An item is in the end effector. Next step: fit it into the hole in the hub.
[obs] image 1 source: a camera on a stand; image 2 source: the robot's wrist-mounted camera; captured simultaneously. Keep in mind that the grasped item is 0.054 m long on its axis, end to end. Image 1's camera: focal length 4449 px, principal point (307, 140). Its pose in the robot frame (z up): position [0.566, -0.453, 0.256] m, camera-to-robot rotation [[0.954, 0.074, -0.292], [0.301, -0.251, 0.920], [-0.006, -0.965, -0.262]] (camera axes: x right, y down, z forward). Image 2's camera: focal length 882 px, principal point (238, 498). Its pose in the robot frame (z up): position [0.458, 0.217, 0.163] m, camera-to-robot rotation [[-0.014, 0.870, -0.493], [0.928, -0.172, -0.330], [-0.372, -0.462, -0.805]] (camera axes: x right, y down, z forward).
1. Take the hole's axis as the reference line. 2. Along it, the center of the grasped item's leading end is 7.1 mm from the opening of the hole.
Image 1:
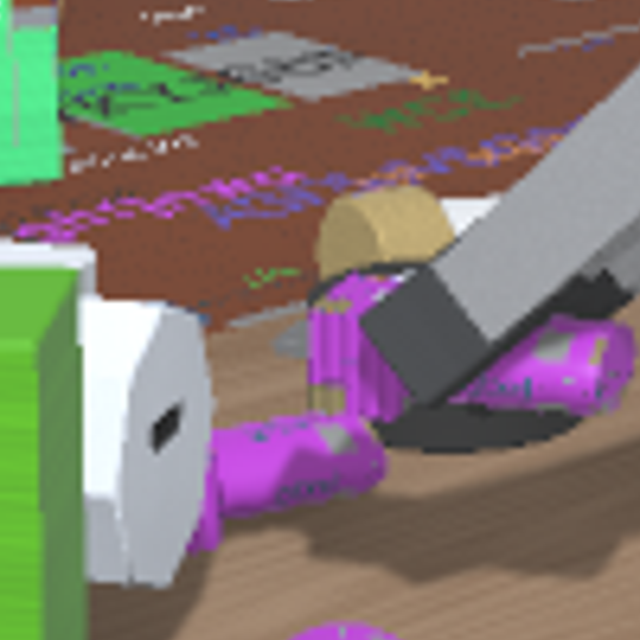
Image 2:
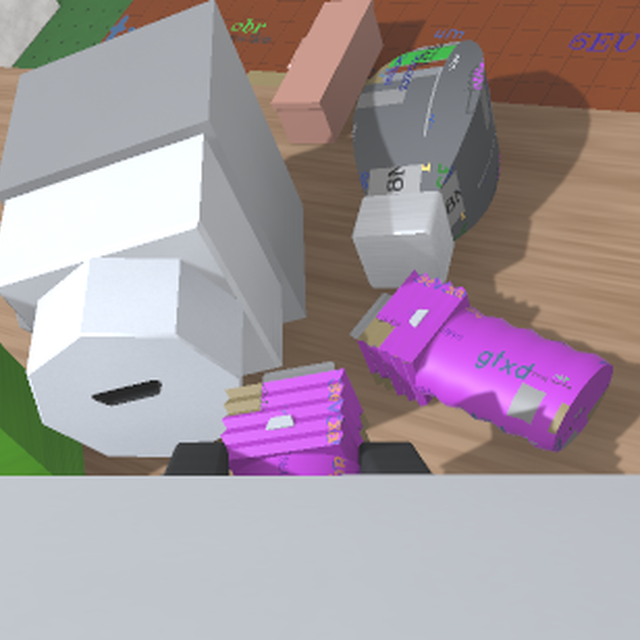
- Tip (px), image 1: (286, 338)
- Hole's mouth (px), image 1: (166, 428)
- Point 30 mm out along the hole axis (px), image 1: (357, 446)
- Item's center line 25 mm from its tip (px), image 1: (437, 352)
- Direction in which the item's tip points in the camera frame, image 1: [-0.94, -0.07, 0.35]
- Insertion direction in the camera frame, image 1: [-0.95, -0.07, 0.29]
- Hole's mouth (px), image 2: (129, 393)
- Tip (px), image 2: (300, 371)
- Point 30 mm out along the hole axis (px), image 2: (116, 527)
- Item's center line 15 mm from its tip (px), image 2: (297, 442)
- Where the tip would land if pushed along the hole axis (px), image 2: (299, 340)
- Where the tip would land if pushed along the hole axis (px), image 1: (243, 334)

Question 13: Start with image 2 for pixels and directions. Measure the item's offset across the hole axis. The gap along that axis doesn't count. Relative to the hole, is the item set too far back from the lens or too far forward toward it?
Too far forward toward the lens, 18.6 mm.

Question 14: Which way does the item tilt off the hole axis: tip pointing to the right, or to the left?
Right

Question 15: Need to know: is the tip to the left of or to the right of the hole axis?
Right

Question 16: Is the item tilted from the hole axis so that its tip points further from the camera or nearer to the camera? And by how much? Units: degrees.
1° nearer
